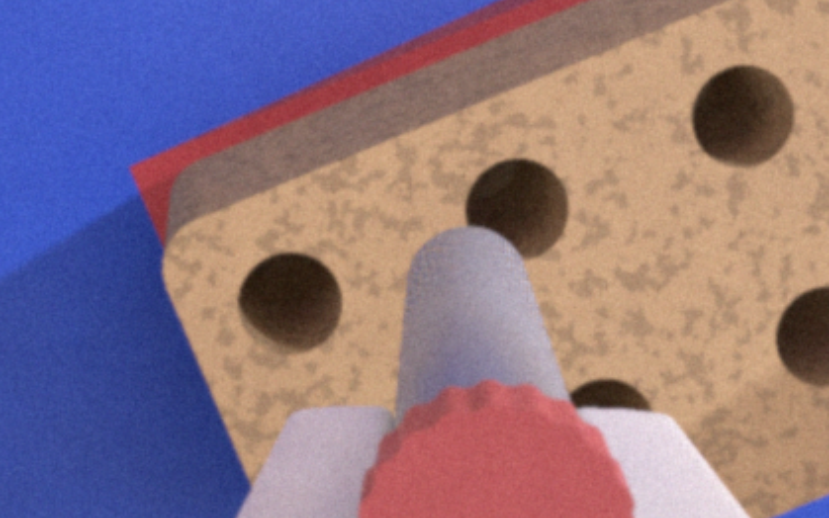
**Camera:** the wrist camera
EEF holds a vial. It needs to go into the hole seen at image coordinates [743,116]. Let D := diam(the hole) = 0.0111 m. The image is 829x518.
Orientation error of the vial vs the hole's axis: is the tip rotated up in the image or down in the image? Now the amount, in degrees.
Down, 4°
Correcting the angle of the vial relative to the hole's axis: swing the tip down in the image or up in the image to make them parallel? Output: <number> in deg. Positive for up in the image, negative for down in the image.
+4
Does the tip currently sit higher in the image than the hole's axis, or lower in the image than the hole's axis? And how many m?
Lower, 0.0087 m
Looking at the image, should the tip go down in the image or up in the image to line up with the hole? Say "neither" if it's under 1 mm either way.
Up
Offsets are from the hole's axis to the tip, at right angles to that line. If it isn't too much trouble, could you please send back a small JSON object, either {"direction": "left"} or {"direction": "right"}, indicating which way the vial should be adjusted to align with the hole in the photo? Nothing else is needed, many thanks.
{"direction": "right"}
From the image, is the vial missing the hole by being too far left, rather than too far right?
Yes
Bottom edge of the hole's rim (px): (741, 168)
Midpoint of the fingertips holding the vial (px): (479, 436)
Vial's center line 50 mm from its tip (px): (480, 400)
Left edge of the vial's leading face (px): (412, 285)
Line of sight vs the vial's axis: 8°
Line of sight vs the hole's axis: 17°
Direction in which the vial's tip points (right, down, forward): [0.03, -0.06, 1.00]
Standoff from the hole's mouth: 0.0409 m
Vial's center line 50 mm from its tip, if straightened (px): (567, 460)
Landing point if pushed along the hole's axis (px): (418, 201)
